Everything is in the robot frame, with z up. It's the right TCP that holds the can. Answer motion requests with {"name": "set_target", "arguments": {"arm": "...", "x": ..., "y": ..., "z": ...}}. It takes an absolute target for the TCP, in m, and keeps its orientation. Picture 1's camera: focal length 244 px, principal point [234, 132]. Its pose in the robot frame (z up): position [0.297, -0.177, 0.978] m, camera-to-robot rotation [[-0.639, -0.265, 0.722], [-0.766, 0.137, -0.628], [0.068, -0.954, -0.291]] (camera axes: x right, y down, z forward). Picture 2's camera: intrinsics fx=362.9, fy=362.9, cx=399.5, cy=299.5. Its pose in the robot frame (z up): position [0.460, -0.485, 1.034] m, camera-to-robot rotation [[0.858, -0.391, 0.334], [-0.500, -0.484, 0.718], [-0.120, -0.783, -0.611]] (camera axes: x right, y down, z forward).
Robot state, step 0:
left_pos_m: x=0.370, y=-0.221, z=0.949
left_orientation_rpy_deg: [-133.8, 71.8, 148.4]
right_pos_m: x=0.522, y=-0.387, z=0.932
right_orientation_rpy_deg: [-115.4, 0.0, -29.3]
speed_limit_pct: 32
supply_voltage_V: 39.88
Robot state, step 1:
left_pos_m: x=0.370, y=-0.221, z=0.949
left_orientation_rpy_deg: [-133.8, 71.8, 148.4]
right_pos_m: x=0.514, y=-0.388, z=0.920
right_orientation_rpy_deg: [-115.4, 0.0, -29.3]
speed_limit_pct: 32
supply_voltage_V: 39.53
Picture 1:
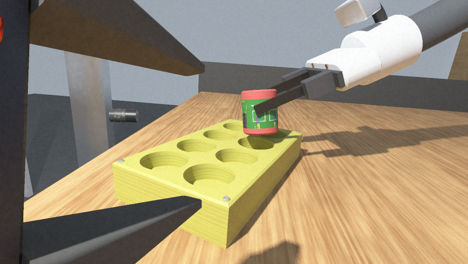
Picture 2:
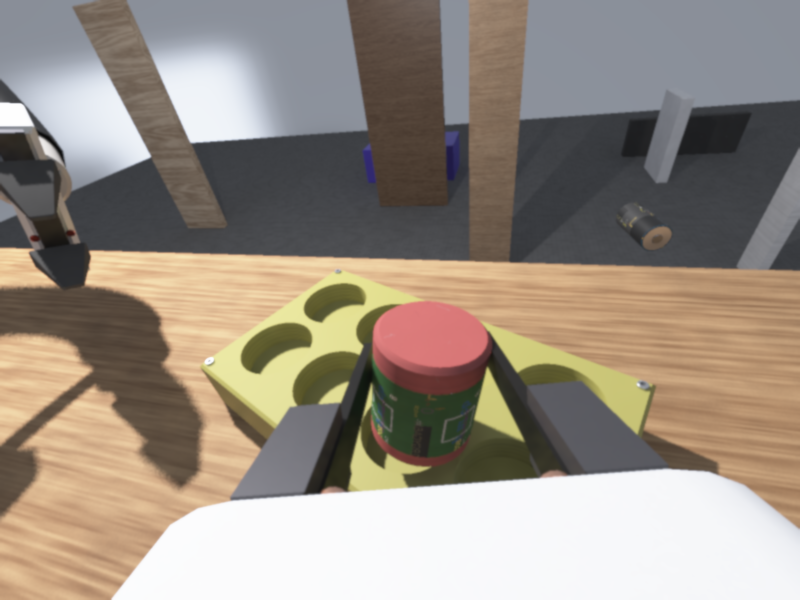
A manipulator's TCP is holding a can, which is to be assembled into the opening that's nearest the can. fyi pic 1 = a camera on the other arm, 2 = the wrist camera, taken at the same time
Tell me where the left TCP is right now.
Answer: x=0.370, y=-0.221, z=0.949
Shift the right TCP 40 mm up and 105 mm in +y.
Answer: {"name": "set_target", "arguments": {"arm": "right", "x": 0.514, "y": -0.283, "z": 0.960}}
